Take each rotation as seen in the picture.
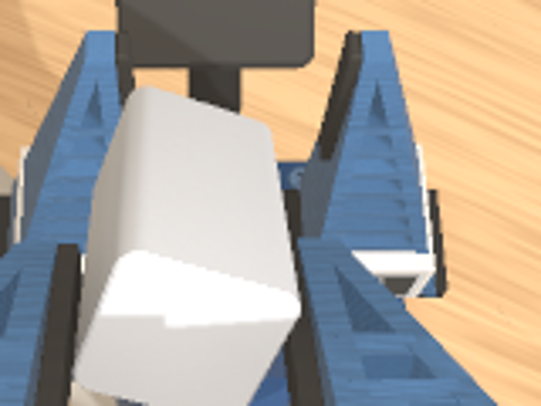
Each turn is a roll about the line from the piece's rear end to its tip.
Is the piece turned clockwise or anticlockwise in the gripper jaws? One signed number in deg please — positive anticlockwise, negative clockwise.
-20
